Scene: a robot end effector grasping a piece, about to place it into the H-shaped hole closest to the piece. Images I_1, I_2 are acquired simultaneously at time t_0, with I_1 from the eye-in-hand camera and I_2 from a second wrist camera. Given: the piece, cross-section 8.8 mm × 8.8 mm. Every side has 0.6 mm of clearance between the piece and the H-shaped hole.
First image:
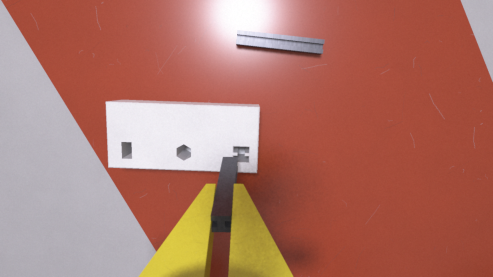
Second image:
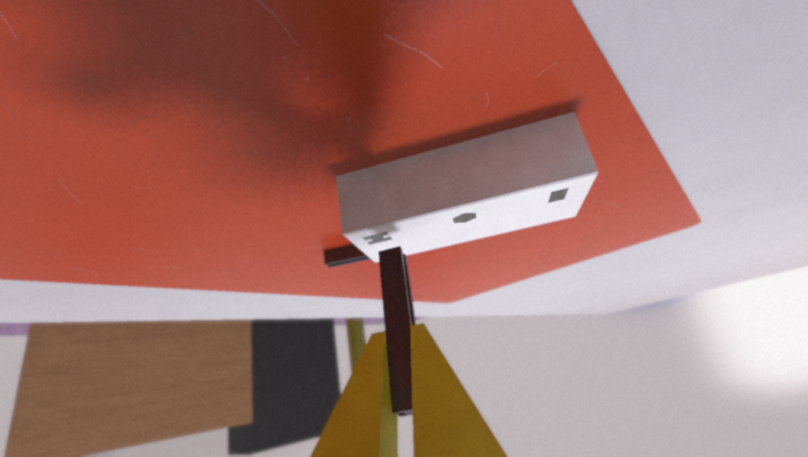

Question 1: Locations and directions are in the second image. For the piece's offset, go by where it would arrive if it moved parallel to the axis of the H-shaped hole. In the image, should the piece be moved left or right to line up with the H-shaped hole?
Left

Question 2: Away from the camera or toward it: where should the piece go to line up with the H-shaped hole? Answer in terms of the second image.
Away from it

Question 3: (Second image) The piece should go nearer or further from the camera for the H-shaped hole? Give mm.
Further, 4.9 mm.

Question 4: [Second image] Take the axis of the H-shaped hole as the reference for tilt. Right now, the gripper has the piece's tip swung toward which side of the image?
Right

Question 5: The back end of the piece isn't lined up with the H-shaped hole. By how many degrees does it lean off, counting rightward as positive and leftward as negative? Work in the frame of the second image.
-2.7°

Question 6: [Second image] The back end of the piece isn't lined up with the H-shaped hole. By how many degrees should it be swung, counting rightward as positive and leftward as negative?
+2.7°

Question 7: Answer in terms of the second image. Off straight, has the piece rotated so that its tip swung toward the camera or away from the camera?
Away from the camera

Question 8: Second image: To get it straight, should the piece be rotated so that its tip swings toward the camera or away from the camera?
Toward the camera

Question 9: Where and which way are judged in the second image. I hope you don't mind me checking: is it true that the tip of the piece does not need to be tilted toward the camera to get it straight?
No
